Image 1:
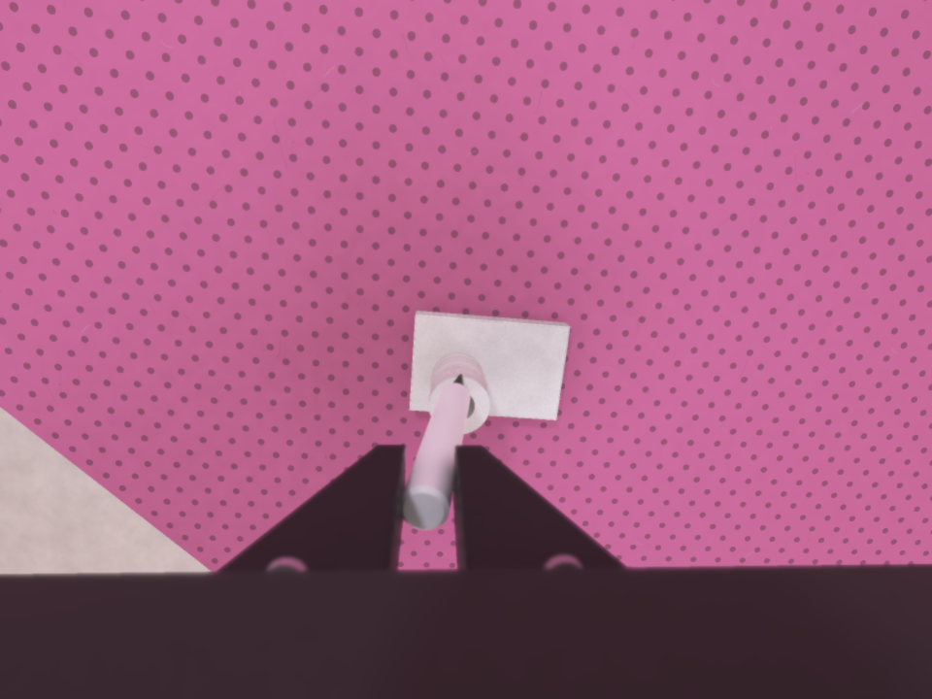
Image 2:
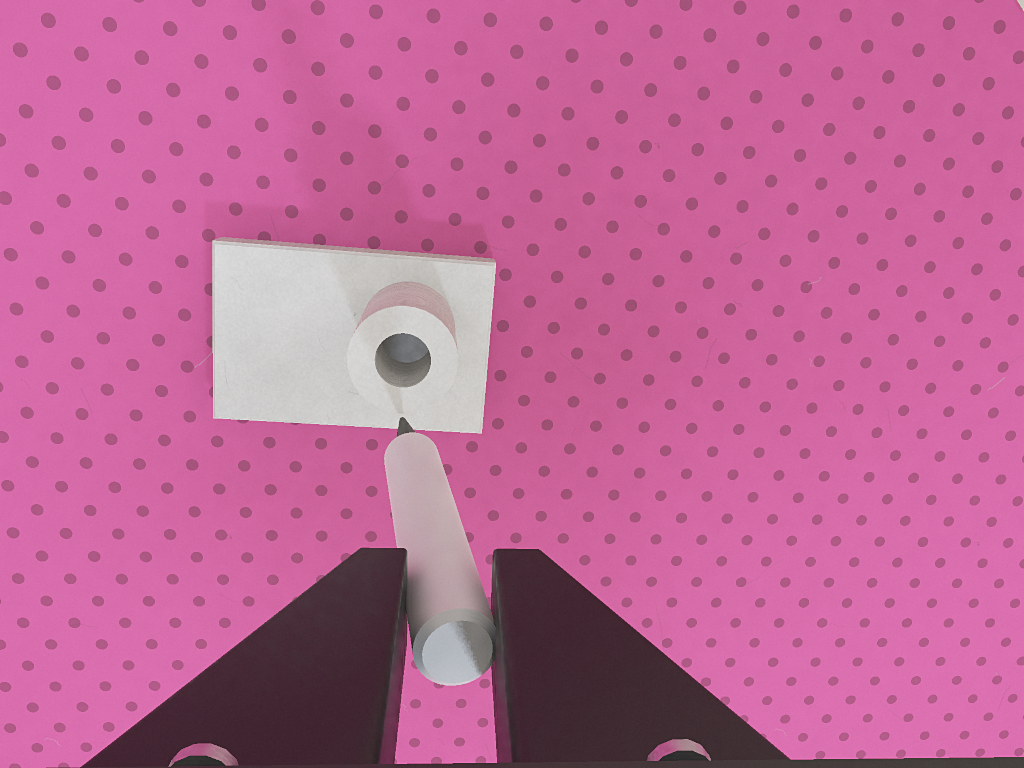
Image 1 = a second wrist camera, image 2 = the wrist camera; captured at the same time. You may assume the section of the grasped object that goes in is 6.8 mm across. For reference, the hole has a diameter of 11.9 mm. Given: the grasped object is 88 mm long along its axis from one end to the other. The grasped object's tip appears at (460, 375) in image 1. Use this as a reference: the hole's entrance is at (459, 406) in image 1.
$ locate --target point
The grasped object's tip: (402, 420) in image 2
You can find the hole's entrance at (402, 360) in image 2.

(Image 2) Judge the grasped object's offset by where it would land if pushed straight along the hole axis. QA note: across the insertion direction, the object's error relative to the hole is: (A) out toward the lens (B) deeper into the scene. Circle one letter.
B
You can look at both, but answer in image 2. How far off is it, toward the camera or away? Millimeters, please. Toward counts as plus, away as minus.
-13 mm
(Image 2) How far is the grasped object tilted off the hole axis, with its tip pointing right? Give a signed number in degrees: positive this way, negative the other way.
-6.3
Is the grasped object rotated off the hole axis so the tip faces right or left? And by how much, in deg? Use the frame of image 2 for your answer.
Left, 6.3 degrees
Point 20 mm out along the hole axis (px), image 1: (460, 428)
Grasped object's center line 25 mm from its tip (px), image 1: (454, 399)
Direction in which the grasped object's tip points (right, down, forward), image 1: [0.07, -0.26, 0.96]
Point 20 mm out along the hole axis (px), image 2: (398, 385)
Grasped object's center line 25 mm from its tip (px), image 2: (412, 461)
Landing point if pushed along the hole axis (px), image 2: (402, 418)
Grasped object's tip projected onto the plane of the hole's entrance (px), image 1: (460, 374)
